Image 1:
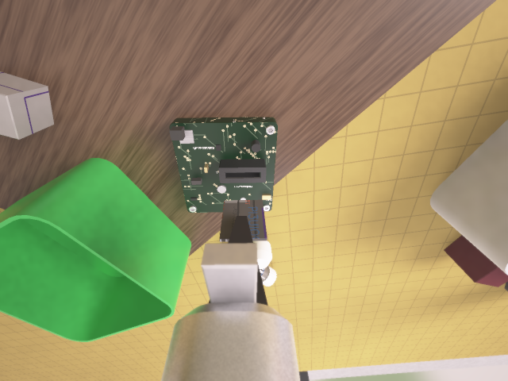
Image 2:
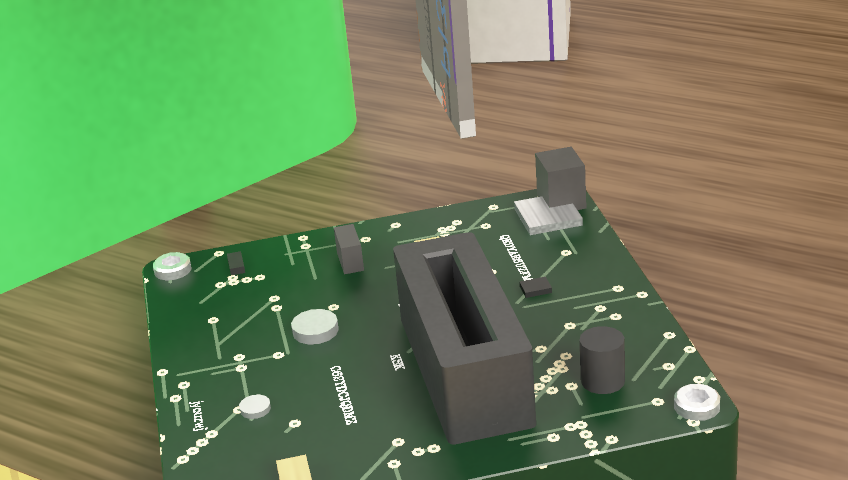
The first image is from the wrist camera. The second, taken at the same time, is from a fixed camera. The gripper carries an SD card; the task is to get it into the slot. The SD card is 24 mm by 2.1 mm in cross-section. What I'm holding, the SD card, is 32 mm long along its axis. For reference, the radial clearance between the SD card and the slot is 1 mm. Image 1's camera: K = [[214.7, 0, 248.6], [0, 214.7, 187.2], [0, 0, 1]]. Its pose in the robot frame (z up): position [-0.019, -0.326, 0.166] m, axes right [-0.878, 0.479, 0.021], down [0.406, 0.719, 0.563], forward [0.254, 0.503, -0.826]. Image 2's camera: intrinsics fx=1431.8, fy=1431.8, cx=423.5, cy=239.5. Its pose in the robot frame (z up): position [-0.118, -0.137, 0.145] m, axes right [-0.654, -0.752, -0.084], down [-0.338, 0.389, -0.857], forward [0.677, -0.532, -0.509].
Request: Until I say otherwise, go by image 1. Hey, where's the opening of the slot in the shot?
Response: (242, 175)
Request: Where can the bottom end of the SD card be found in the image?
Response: (243, 201)
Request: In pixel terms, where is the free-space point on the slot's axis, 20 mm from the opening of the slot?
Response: (242, 190)
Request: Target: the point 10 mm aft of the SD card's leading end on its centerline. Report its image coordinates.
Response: (243, 211)
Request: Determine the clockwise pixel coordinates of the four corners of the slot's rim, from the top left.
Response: (225, 173), (259, 172), (259, 177), (225, 178)
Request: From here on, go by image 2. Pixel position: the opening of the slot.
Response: (458, 295)
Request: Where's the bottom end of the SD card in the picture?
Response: (447, 102)
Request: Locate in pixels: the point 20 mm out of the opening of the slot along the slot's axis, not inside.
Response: (448, 179)
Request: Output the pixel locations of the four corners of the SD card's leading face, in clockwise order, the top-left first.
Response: (421, 70), (435, 68), (476, 137), (460, 139)
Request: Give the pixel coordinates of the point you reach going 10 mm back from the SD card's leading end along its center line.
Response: (442, 35)
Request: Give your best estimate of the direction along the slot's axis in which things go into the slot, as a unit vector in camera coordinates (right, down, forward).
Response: [0.08, 0.86, 0.51]
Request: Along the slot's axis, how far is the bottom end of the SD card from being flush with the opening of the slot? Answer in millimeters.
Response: 32.4 mm
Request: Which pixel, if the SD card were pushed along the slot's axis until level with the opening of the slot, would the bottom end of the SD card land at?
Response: (463, 296)
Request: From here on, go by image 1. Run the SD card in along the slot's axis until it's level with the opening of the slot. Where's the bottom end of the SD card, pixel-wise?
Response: (243, 174)
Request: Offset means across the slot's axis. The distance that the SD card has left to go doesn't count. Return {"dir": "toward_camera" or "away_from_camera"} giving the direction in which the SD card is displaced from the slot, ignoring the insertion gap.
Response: {"dir": "toward_camera"}
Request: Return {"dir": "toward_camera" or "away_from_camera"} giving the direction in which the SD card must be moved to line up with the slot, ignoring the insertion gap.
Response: {"dir": "away_from_camera"}
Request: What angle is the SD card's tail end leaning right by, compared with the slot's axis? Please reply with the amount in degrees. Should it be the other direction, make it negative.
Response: 0
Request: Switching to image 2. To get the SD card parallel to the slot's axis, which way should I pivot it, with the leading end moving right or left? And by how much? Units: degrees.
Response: 0 degrees
